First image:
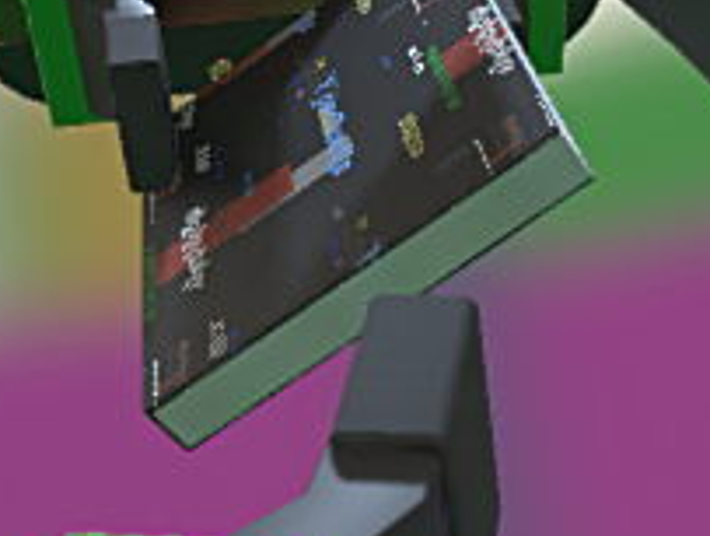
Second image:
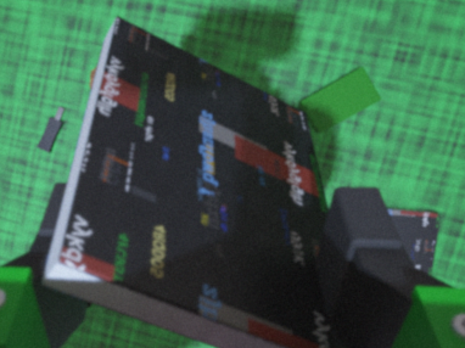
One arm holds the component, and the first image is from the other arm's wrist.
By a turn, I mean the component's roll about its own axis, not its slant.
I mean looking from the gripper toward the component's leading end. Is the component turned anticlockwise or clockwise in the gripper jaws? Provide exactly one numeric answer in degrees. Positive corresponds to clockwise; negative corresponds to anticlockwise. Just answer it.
32
